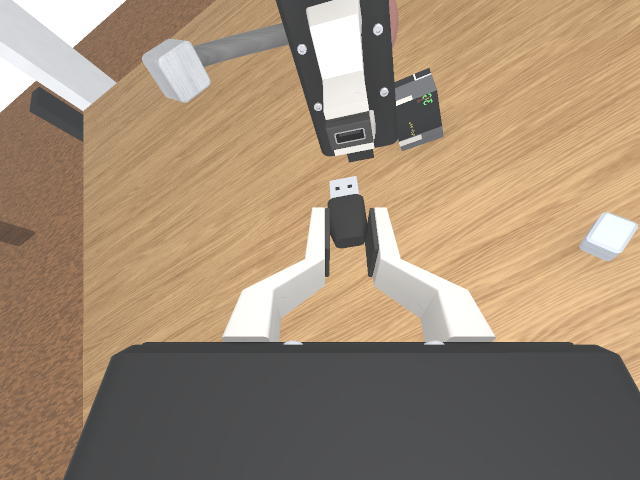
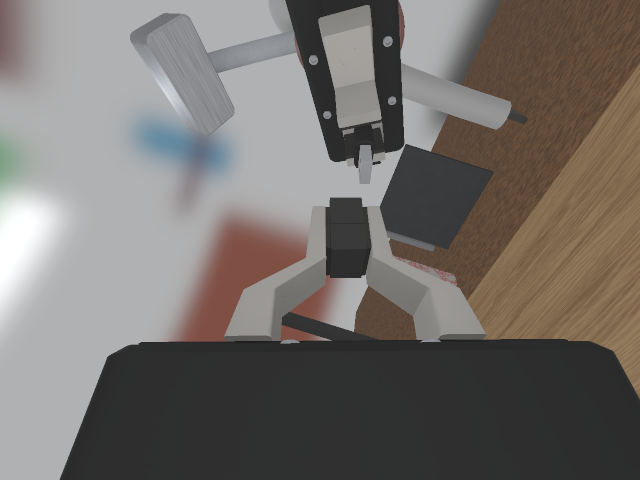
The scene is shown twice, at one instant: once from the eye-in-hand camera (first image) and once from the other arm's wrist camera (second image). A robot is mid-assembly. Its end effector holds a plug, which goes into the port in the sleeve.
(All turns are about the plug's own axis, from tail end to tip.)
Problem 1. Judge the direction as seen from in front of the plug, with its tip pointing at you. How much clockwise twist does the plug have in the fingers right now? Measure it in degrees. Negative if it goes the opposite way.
13
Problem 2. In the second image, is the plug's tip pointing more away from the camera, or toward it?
toward
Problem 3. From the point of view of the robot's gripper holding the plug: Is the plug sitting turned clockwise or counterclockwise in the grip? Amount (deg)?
counterclockwise, 13 degrees
